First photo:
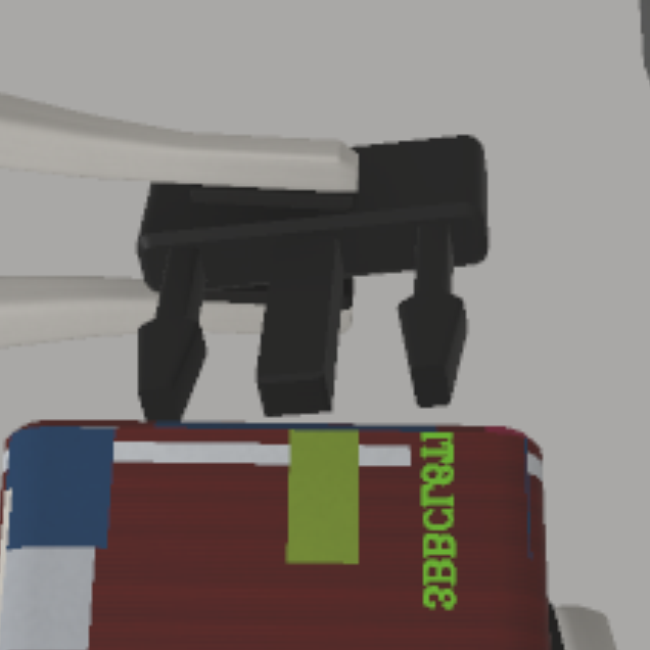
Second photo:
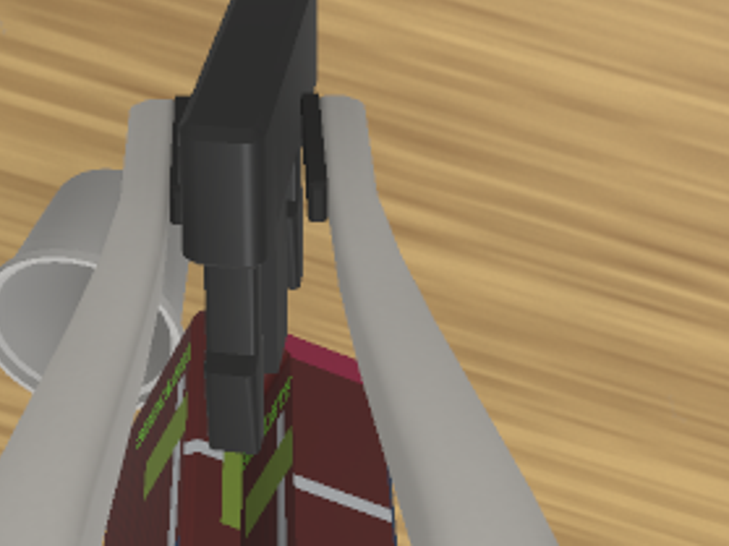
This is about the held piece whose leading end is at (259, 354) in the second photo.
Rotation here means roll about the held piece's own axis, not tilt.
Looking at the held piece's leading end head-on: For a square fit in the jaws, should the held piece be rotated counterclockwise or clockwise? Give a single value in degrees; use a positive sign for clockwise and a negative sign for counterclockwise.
+10.7
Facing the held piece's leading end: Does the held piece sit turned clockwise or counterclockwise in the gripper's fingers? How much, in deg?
10.7° counterclockwise
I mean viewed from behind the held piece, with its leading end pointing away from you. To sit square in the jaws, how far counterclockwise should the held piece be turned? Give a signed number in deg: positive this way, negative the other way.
+10.7
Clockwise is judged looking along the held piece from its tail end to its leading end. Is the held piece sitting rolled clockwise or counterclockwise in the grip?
clockwise
